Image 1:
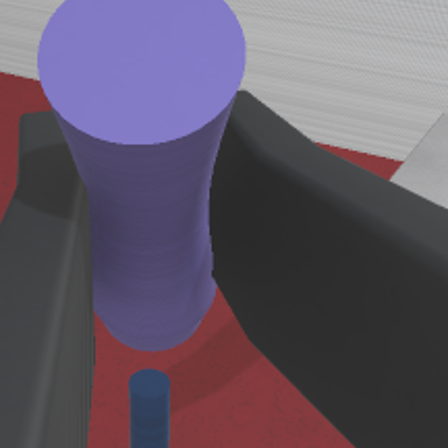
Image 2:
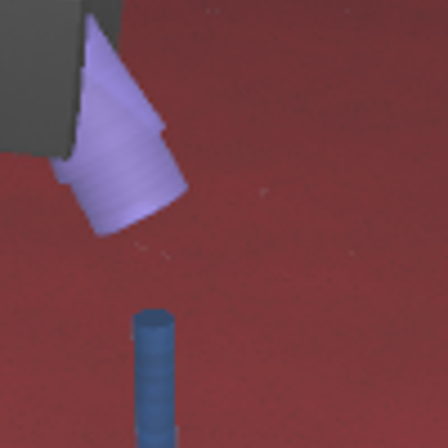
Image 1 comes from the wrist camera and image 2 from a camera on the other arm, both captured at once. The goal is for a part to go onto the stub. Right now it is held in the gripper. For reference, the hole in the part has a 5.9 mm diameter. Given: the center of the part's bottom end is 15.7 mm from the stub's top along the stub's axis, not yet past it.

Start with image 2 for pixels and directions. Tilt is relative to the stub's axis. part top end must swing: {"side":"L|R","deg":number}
{"side":"R","deg":27}
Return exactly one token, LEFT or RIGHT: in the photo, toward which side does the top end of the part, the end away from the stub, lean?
LEFT
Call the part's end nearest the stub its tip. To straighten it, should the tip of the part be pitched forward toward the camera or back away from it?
The tip should be pitched back away from the camera.
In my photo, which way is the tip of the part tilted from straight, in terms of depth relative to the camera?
Toward the camera
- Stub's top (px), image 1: (149, 382)
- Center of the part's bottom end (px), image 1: (151, 301)
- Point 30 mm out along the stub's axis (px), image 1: (149, 204)
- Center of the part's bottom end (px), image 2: (142, 211)
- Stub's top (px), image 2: (153, 318)
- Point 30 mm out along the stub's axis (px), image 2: (150, 109)
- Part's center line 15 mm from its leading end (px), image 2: (88, 111)
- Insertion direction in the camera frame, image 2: [0.05, 0.90, 0.43]
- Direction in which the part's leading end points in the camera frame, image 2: [0.48, 0.87, 0.13]
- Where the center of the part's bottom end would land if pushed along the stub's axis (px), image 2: (144, 317)
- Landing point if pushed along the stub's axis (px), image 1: (151, 389)
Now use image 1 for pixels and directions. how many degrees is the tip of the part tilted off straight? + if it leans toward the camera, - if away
-31°
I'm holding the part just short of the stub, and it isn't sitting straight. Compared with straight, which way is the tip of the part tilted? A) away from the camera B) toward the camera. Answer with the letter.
A
